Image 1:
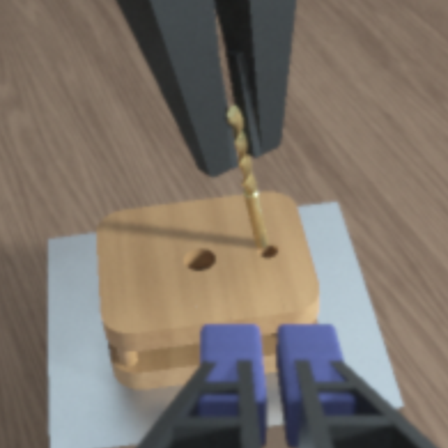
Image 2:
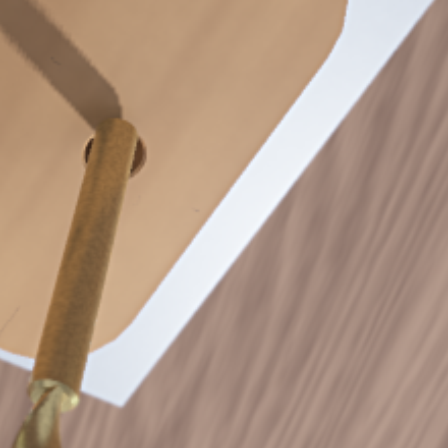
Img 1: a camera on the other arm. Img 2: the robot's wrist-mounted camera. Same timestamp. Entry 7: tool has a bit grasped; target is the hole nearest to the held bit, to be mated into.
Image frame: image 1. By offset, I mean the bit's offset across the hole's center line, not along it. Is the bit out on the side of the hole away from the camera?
Yes
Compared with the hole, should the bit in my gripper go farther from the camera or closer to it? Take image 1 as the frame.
It should go closer to the camera.
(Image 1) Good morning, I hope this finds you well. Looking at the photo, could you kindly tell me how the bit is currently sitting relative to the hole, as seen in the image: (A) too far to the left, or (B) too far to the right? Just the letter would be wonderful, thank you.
A
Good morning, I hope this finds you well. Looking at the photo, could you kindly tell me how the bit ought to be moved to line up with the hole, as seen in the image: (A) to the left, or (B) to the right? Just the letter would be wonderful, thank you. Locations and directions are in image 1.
B
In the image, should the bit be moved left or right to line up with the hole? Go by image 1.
Right
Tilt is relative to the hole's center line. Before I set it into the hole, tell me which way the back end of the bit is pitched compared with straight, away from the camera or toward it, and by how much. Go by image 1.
Toward the camera by 20°
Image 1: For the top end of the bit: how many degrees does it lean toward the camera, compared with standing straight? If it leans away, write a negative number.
+20°
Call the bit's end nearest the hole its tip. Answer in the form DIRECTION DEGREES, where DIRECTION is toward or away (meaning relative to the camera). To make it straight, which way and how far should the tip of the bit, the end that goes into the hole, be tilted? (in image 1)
toward 20
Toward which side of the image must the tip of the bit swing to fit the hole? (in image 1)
Left
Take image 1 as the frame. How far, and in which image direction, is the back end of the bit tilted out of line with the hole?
5° to the left
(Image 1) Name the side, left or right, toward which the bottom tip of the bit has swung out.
right
